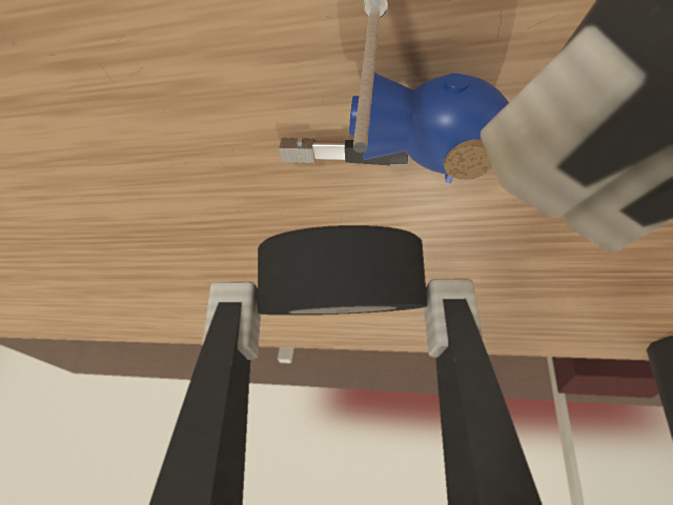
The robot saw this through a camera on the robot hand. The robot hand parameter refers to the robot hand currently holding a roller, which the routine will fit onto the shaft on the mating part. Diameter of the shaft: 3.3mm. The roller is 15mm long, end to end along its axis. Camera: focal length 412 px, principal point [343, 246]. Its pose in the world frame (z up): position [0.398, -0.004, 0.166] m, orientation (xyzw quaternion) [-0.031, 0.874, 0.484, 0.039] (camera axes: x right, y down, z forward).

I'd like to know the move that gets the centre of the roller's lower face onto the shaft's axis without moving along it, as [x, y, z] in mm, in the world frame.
[-2.6, -13.5, 0.0]

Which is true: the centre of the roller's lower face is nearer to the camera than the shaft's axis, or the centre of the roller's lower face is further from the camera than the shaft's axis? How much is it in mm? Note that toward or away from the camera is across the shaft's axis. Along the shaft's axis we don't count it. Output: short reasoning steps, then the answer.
Leading end at [340, 244], shaft at [360, 147]
Gap along the axis ≈ 18.5 mm
Pushed straight on, it lands at [347, 184]
Its miss has a component of 38.3 px further from the camera
Scale that way ≈ 2.82 px/mm
Offset = 38.3 / 2.82 = 13.6 mm
Answer: 13.6 mm further

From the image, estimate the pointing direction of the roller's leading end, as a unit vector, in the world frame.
[0.14, -0.34, -0.93]

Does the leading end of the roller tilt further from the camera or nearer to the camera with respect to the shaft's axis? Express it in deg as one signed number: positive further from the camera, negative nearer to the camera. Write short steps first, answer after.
If it were straight, the roller would be seen about 58° from end-on
It's seen about 78° from end-on
Its tail end leans 78 - 58 = 20° further from the camera, so its leading end points nearer to the camera
Answer: -20

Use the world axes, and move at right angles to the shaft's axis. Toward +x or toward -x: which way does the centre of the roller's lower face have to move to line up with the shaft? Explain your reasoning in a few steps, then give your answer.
Move to the right ≈ 2.0 mm, along [-1.00, 0.04, 0.00]
Move further from the camera ≈ -13.6 mm, along [0.04, 1.00, 0.00]
x: 2.0 × -1.0 + -13.6 × 0.04 = -2.5 mm
Answer: -x
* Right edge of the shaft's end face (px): [367, 148]
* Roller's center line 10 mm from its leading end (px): [341, 287]
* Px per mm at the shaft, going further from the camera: 3.2
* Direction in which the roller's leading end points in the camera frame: [-0.04, -0.98, 0.20]
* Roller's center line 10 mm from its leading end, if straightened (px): [335, 282]
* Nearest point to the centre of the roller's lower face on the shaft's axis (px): [353, 211]
